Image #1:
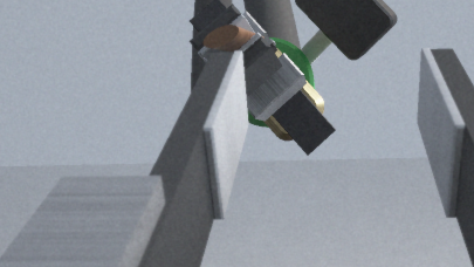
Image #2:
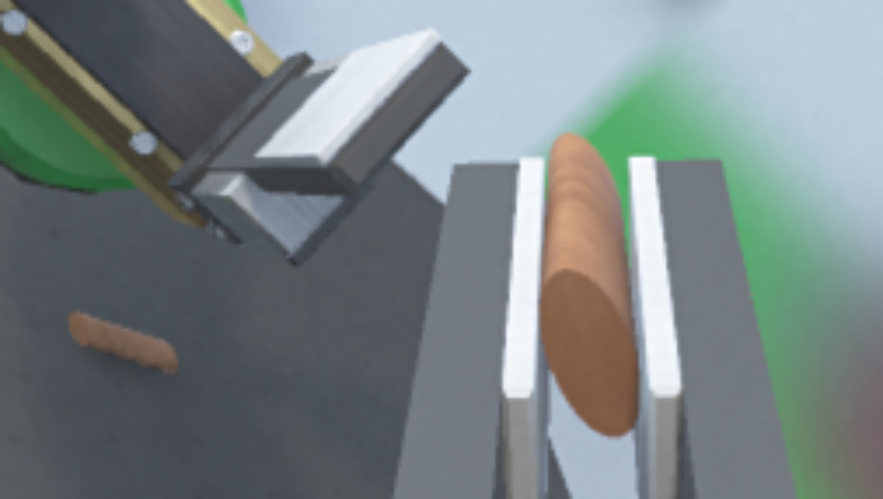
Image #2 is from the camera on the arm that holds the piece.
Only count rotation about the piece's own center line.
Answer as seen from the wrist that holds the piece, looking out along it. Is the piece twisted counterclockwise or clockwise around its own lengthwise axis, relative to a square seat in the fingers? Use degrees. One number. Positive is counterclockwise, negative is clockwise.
18
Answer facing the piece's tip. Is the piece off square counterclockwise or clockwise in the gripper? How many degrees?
Clockwise, 18°
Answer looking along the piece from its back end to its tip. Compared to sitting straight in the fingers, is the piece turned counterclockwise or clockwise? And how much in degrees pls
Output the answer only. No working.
Counterclockwise, 18°
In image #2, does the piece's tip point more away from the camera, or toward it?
Away
